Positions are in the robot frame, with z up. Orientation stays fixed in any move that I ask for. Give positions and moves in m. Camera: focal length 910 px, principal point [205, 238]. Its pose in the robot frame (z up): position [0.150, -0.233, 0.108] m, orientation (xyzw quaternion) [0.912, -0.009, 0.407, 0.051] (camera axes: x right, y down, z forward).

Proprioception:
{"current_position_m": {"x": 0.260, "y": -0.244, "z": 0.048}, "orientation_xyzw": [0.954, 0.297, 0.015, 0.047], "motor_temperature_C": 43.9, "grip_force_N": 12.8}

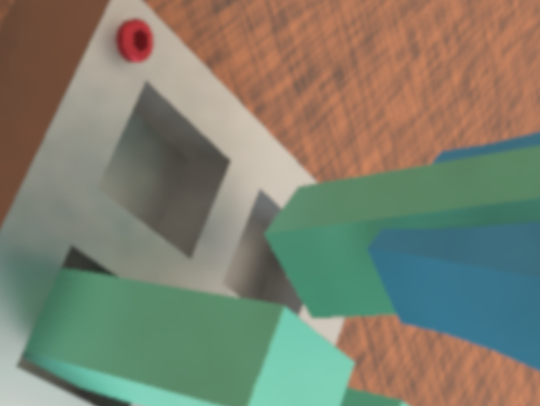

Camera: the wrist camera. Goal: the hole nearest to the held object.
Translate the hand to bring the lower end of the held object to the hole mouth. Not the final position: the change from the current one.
{"x": 0.005, "y": -0.003, "z": -0.009}
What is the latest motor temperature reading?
43.9 C
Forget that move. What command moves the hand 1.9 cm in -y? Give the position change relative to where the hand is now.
{"x": 0.000, "y": -0.019, "z": 0.000}
